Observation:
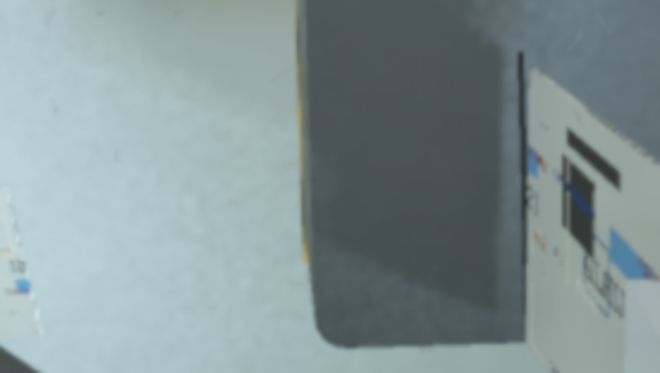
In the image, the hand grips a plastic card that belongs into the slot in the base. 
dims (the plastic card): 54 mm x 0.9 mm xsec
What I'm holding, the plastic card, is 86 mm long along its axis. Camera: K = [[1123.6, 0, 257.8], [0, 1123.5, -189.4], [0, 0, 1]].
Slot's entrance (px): (523, 184)
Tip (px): (529, 204)
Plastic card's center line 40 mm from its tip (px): (601, 290)
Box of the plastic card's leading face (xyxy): [525, 74, 533, 335]
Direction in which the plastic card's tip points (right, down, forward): [-0.05, 0.00, 1.00]
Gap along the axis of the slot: 8.8 mm
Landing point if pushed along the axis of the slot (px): (518, 188)
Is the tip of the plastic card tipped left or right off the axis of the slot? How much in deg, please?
Left, 3°
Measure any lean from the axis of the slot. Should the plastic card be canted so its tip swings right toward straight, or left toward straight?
Right
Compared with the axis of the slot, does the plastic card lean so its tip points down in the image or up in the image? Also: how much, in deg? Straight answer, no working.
Down, 1°
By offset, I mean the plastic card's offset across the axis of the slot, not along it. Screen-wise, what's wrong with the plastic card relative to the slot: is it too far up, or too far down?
It's too far down on the screen.
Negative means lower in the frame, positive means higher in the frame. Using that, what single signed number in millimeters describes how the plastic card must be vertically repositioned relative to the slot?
+0.9 mm
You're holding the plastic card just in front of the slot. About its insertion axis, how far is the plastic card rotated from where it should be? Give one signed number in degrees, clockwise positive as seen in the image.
+3°
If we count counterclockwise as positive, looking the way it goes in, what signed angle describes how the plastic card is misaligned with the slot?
-3°
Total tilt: 3°
